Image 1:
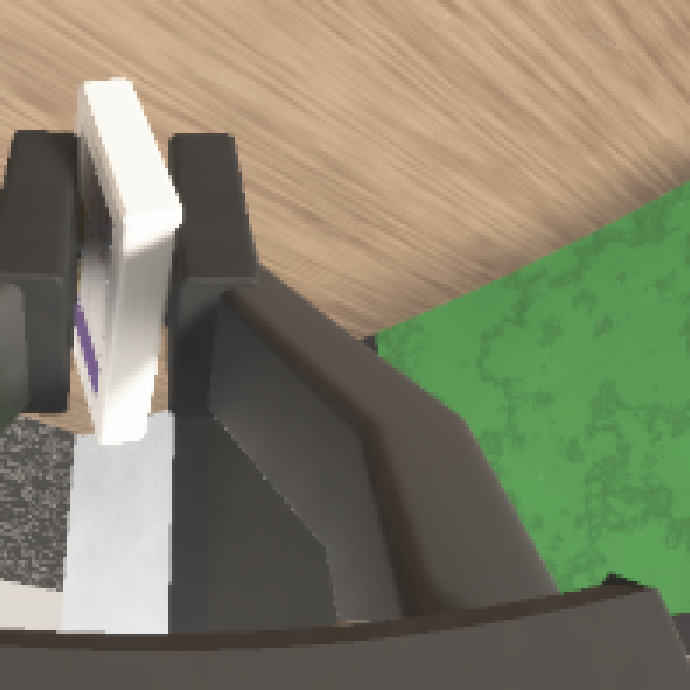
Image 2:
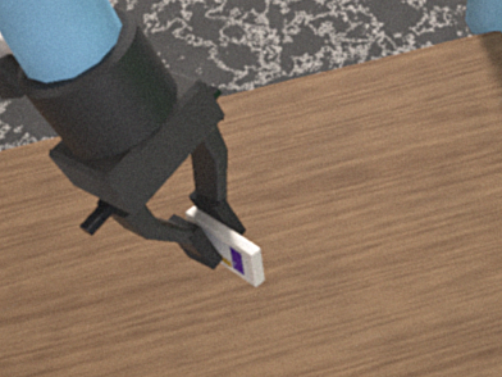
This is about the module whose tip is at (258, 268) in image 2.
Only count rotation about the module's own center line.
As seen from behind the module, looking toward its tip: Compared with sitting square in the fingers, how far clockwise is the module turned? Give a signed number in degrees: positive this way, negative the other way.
-14.8
